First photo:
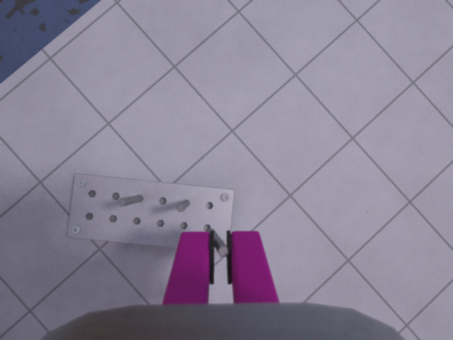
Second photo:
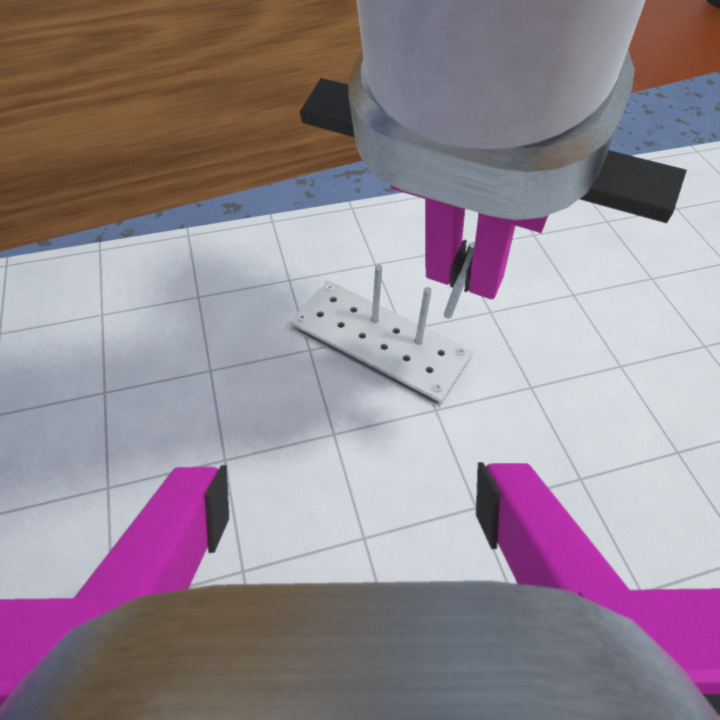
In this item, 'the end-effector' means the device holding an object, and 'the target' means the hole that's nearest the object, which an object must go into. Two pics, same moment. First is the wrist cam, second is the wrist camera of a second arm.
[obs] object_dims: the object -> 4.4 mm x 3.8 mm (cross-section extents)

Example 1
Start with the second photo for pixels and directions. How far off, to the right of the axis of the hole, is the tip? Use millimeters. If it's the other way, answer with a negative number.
2.8

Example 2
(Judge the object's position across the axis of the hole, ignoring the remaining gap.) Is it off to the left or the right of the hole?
right

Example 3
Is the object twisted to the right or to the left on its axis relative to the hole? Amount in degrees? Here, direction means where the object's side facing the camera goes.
Unclear from this view: probably between 6° left and 27° right. A closer look or another angle would help.

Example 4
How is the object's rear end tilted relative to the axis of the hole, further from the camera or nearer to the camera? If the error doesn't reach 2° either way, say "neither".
neither

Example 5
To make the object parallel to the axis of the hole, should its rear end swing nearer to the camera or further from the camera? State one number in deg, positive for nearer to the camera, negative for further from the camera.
-1

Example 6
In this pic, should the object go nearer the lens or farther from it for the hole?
Nearer

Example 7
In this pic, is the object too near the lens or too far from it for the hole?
Too far

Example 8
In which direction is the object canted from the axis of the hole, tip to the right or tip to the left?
left

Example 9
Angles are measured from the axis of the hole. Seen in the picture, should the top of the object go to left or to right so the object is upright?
left
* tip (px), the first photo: (211, 232)
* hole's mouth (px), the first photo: (207, 227)
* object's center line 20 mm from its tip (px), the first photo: (215, 239)
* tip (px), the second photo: (447, 315)
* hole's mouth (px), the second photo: (429, 369)
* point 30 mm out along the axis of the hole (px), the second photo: (437, 335)
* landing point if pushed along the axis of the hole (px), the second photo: (435, 367)
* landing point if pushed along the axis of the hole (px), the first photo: (210, 222)
